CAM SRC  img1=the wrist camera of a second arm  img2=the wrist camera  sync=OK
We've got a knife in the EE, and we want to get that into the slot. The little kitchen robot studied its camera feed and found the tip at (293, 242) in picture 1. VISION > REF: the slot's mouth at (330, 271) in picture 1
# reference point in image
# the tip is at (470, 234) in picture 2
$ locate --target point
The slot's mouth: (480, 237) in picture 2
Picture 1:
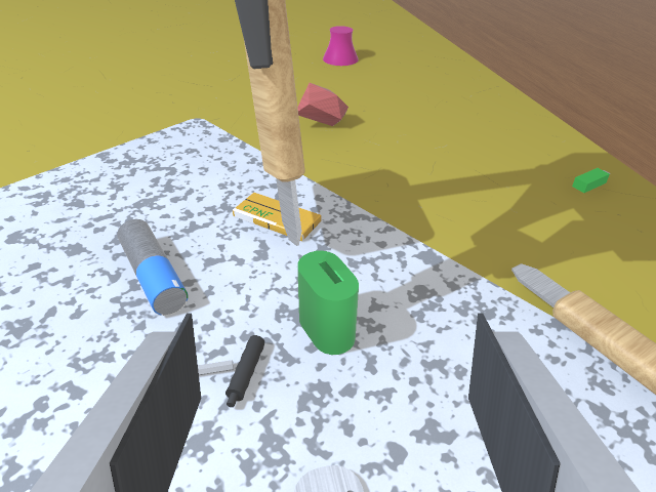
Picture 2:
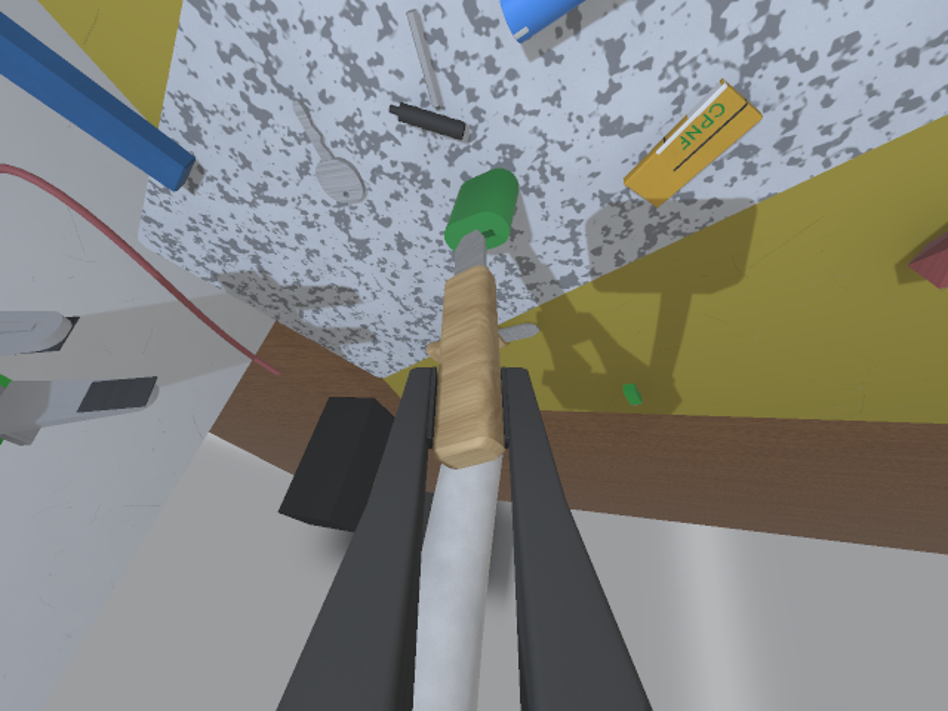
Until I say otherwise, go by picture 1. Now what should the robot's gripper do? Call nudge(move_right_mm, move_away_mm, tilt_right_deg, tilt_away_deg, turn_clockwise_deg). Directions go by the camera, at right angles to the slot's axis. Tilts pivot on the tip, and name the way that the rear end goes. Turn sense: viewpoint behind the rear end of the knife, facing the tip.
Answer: nudge(16.1, 0.5, 5, -11, 2)

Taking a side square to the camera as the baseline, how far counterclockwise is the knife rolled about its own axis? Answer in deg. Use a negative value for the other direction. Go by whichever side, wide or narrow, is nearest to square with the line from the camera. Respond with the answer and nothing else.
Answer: 24

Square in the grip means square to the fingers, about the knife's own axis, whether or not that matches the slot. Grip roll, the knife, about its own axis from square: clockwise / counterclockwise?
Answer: counterclockwise

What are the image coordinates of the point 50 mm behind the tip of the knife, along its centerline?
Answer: (278, 130)

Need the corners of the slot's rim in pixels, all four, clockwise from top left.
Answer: (318, 262), (325, 260), (342, 280), (335, 283)

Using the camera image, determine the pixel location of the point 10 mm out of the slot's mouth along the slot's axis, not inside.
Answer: (330, 254)

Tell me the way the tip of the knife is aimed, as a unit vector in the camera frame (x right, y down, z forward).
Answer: [0.08, 0.89, 0.46]

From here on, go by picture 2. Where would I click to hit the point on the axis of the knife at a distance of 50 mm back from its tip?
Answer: (469, 314)

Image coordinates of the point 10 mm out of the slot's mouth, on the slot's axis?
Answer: (476, 250)

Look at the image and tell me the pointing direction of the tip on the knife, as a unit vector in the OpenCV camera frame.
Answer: [0.00, -0.77, 0.63]

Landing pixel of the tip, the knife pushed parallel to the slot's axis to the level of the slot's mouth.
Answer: (477, 209)

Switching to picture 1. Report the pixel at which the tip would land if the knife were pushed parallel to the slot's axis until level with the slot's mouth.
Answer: (295, 272)

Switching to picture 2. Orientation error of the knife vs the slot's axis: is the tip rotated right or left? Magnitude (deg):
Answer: left, 9°

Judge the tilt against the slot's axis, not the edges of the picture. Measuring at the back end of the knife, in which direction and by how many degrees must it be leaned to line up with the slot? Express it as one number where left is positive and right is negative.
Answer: +9°

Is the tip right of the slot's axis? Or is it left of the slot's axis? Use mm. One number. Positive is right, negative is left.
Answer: -4.7

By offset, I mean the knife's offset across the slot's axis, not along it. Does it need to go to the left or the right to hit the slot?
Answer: right
